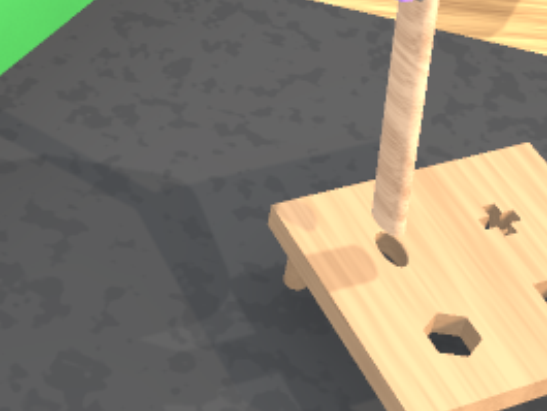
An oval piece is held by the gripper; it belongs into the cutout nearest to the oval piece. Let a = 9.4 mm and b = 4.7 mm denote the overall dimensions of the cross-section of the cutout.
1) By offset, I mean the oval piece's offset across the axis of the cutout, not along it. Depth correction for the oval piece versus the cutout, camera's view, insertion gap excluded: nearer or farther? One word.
farther
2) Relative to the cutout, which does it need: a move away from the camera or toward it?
away
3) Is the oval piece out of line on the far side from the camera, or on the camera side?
On the camera side, 2.6 mm.
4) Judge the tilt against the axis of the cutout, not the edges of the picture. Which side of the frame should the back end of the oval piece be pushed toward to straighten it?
Right
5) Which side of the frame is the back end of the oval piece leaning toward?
Left
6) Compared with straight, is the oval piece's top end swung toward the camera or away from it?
The top end is swung away from the camera.
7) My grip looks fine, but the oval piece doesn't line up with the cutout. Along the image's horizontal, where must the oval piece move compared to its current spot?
To the right of it.
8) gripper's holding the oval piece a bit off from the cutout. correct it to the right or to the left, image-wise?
to the right
